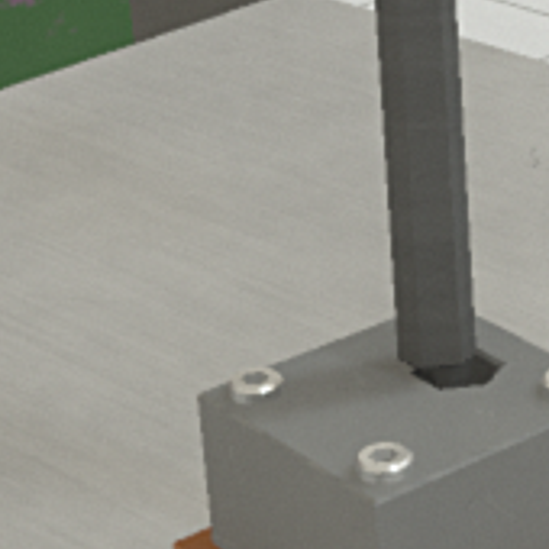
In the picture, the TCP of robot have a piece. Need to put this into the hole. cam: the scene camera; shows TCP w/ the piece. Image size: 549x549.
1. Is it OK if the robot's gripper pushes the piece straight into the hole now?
No. Swing the piece's back end 9° toward the camera, pivoting on its bottom. Move the piece 0.0026 m right and 0.0012 m toward the camera. Then guide it straight in.
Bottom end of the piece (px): (437, 360)
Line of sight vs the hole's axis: 62°
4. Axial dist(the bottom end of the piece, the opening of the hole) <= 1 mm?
Yes
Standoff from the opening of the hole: 0.0008 m
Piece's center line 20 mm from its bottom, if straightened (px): (429, 222)
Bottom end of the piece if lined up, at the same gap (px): (457, 362)
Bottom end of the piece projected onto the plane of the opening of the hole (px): (437, 365)
